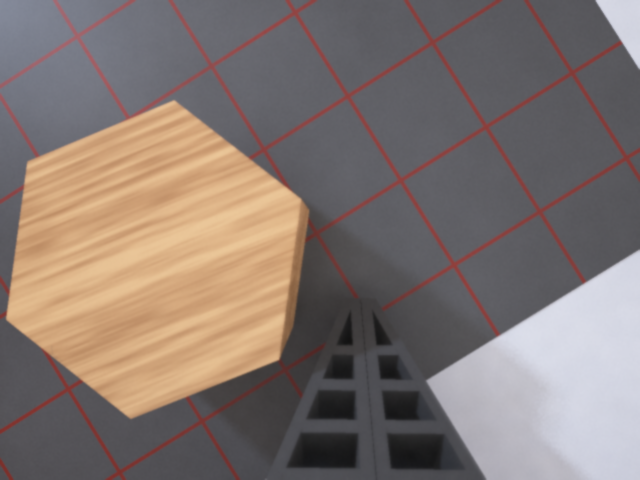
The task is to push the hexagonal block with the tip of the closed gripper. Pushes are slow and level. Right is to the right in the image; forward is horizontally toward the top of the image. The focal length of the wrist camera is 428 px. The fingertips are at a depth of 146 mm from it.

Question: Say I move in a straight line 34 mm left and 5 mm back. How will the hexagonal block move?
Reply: It slides, and turns clockwise by about 20° (seen from above).
